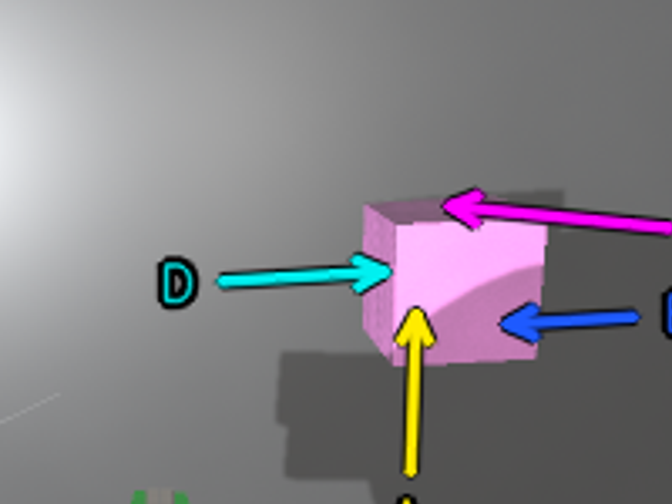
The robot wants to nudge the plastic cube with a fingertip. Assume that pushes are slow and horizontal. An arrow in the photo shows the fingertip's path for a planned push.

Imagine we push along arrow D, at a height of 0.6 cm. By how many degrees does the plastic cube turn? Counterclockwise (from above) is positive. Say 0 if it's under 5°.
0
